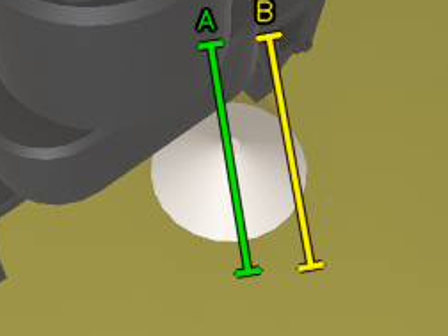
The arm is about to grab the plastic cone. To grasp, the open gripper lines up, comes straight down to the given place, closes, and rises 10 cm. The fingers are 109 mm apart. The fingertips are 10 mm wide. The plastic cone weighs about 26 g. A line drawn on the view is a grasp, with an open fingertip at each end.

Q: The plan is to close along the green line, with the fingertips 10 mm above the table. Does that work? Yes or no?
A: No
